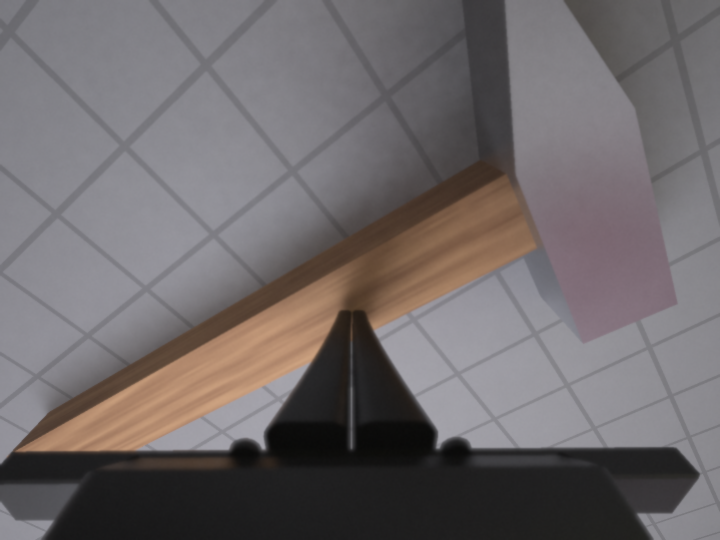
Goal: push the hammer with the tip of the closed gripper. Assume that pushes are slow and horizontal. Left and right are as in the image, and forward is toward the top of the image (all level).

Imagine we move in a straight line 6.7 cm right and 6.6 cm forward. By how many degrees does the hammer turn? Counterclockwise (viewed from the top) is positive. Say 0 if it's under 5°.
-37
